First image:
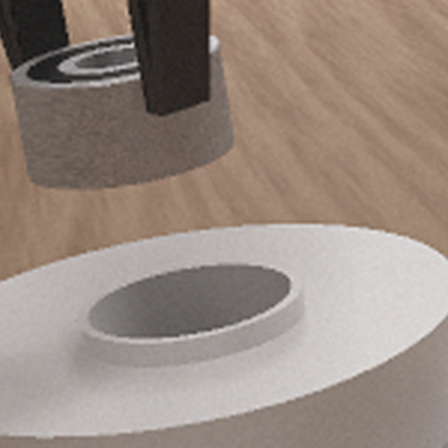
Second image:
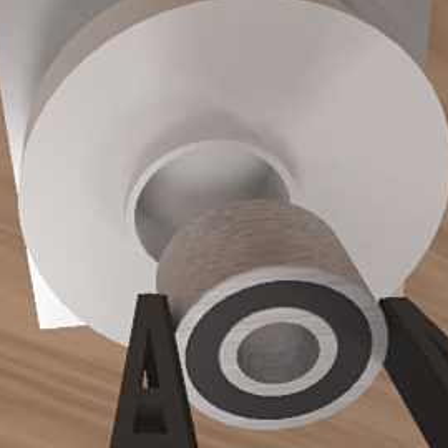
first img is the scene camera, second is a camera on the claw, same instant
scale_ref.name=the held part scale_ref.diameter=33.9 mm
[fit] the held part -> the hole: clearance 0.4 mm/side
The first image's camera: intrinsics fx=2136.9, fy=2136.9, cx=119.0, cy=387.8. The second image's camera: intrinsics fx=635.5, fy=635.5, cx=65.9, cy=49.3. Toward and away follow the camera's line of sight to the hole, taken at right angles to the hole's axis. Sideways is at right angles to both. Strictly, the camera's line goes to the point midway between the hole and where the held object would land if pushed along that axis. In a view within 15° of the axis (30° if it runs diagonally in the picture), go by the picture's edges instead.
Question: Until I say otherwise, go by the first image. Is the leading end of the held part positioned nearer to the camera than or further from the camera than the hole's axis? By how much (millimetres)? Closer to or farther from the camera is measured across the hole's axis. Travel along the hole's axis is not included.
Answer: 2.6 mm nearer
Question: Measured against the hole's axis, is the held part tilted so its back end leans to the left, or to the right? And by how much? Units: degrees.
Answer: 0.5 deg right
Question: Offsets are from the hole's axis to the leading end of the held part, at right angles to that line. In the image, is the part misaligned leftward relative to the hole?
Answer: Yes
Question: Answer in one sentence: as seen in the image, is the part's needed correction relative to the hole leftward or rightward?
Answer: Its needed correction is rightward.
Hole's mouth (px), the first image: [189, 300]
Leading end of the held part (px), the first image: [131, 157]
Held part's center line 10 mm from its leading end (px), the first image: [120, 97]
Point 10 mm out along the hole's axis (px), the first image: [179, 243]
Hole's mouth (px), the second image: [212, 215]
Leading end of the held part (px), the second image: [250, 278]
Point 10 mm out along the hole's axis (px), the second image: [222, 244]
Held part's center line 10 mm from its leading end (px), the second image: [266, 321]
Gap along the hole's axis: 26.7 mm
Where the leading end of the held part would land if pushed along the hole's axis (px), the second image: [217, 193]
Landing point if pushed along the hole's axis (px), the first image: [159, 310]
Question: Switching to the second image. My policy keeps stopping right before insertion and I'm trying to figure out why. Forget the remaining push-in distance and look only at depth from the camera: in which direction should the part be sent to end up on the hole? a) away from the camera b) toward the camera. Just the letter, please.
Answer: a
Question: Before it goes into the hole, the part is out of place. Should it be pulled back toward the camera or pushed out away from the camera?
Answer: Pushed out
